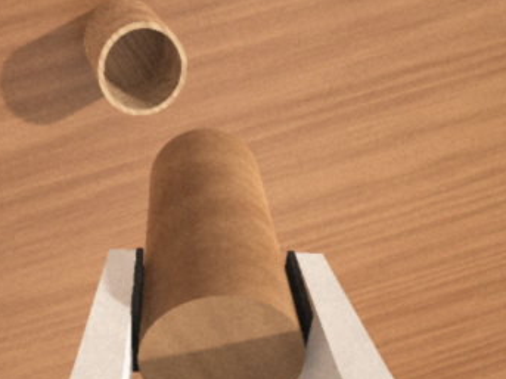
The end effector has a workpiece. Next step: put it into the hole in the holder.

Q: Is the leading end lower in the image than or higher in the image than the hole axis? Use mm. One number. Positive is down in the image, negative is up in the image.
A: 4.5
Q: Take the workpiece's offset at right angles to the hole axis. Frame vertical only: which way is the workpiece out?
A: Toward the bottom
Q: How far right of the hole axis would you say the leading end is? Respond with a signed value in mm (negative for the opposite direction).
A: -0.2
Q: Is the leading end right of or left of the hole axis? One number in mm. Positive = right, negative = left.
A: -0.2
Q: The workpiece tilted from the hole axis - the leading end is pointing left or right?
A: Right
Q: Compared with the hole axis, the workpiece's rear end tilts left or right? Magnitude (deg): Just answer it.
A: Left, 13.9°
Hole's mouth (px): [143, 70]
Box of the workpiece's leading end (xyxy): [150, 128, 258, 227]
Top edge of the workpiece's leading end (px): [206, 128]
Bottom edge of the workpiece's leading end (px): [201, 227]
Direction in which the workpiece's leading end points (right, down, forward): [0.02, -0.62, 0.78]
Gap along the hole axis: 85.5 mm
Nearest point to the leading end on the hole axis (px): [205, 166]
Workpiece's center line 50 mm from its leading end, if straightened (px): [268, 285]
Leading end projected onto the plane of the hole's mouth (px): [142, 82]
